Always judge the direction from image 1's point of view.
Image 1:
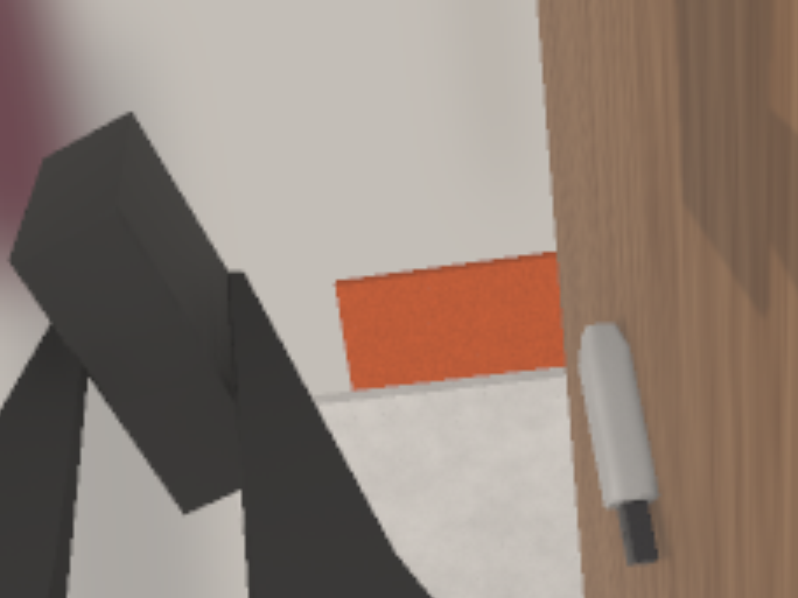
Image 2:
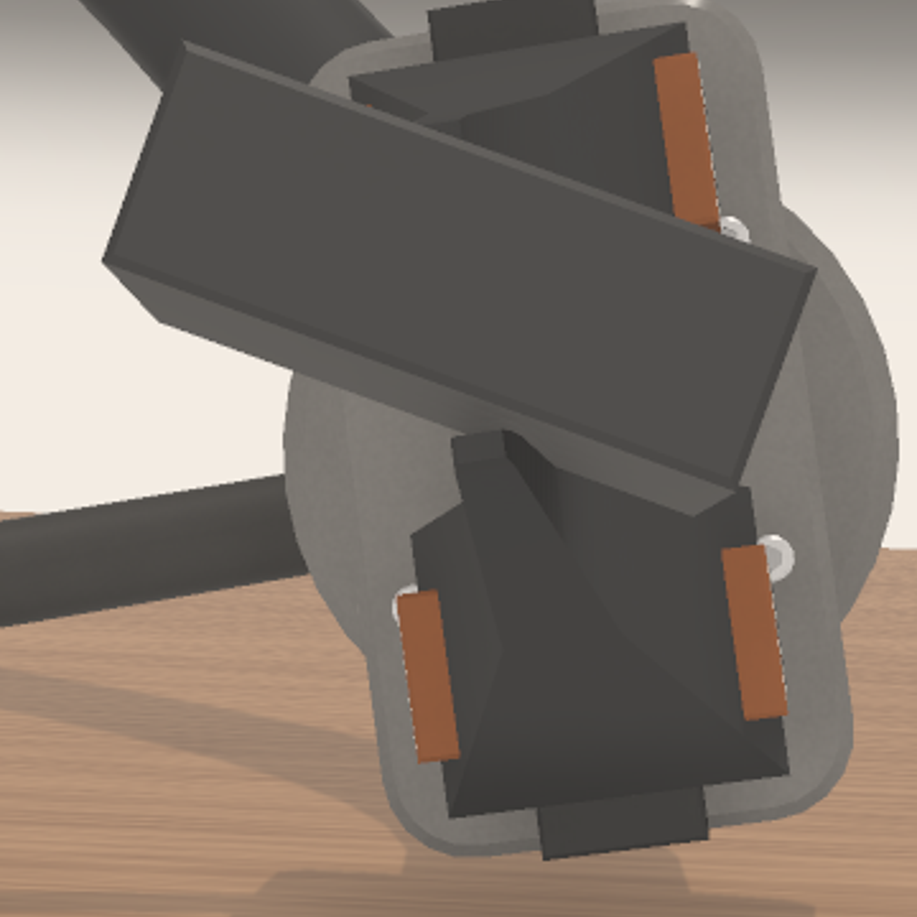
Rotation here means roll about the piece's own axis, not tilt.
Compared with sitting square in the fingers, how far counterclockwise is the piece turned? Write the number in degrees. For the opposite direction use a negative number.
28
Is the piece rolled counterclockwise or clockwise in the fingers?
counterclockwise
